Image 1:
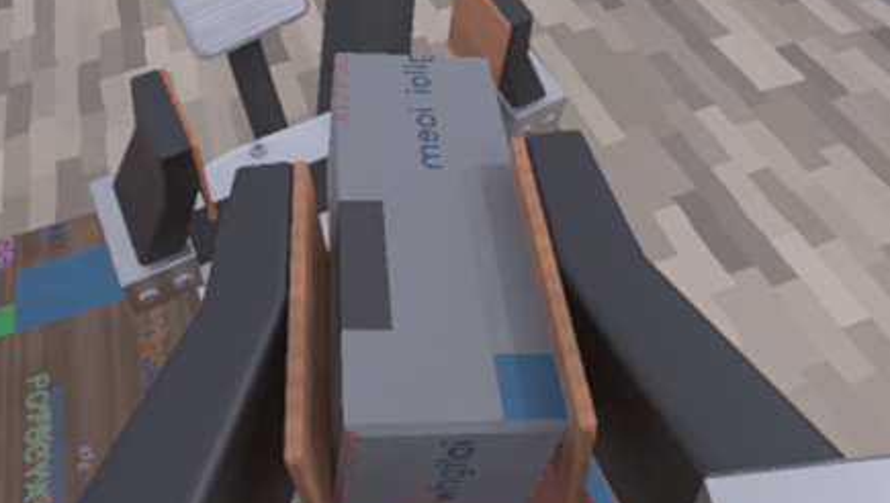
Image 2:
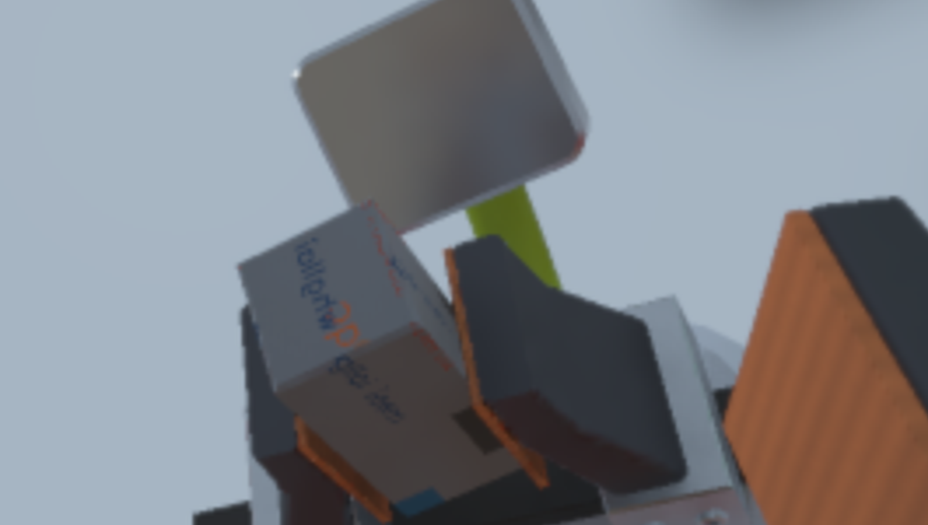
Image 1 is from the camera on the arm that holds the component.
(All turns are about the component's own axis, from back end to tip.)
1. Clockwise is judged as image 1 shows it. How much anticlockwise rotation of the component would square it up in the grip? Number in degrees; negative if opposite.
+11

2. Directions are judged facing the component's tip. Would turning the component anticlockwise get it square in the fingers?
no

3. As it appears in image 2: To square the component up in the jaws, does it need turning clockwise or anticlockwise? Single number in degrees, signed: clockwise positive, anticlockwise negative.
+11
